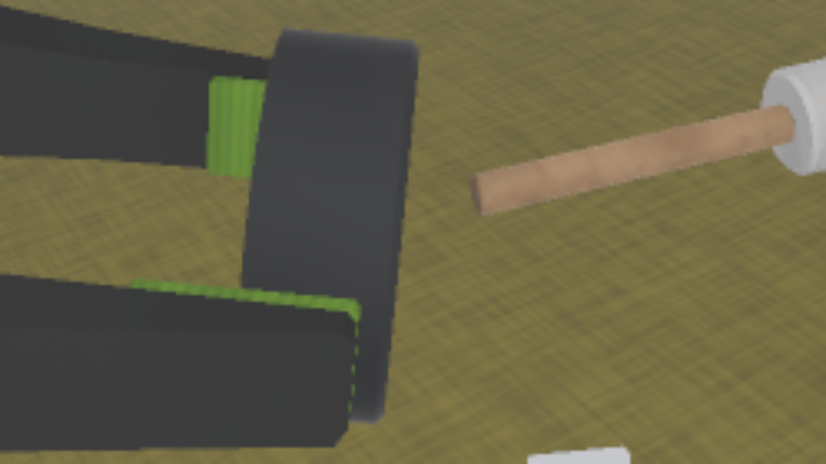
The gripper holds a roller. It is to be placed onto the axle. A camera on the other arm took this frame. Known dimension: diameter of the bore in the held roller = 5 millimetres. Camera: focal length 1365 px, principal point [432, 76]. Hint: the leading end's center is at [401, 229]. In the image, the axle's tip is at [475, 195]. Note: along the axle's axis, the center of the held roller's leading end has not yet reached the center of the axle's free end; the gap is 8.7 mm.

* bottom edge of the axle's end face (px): [480, 216]
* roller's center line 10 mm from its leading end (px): [301, 220]
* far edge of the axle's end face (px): [470, 196]
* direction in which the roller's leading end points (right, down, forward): [1.00, 0.10, 0.02]
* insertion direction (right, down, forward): [0.95, -0.20, 0.22]
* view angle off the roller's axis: 90°
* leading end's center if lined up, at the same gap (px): [393, 214]

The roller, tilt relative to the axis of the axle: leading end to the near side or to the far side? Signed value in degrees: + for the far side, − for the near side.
-10

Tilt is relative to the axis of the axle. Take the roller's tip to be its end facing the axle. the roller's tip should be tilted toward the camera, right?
no

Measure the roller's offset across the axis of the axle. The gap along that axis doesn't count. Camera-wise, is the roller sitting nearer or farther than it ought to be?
nearer

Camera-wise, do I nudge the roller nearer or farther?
farther

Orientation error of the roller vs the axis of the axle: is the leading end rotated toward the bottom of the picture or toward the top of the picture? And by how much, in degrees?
19° down

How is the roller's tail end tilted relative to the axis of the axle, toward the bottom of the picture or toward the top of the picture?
up

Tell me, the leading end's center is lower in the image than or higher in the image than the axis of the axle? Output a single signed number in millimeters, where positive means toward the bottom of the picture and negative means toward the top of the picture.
1.6

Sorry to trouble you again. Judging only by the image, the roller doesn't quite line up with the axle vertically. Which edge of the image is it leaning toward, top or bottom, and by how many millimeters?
Bottom, 1.6 mm
